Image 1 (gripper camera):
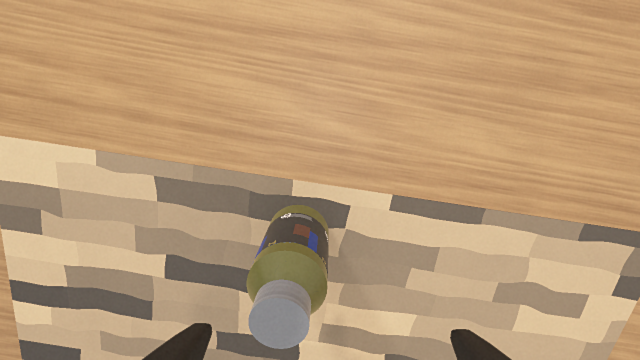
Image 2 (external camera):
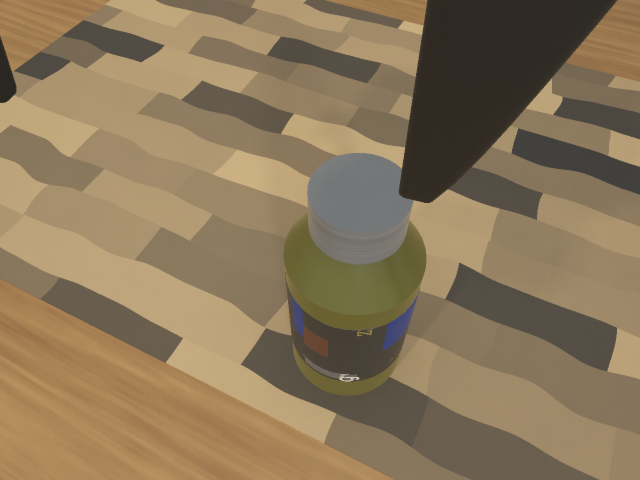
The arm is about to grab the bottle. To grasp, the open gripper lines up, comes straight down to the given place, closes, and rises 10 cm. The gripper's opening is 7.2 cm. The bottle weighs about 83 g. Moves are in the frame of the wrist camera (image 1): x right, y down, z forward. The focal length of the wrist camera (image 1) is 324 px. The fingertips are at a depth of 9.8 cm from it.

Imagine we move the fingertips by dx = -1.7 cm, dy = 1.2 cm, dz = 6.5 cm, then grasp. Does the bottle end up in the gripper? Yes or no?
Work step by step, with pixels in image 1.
Open fingertips: [221, 293] and [364, 296]
Their height above the table: 7.6 cm
Way in: clear.
The fingers overlap it by 1.7 cm from their tips.
Width at the pads: 2.8 cm
Once gripped, the pads press on it about 15° from head-on.
Weight: about 83 g
Center of mass: [292, 262], 0.3 cm horizontally from the middle of where it's gripped
The pads can hold that.
Answer: Yes

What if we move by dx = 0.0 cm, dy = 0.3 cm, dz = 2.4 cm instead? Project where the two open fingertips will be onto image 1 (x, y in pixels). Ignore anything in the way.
[233, 308] and [424, 312]

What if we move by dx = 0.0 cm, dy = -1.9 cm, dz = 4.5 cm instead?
[245, 239] and [409, 241]

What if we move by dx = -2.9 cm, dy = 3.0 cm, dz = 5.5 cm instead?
[189, 338] and [340, 342]

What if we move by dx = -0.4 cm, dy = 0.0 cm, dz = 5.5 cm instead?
[241, 275] and [394, 278]

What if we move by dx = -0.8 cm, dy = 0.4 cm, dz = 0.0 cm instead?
[185, 343] and [423, 349]

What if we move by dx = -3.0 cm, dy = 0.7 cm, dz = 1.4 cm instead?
[139, 331] and [345, 336]
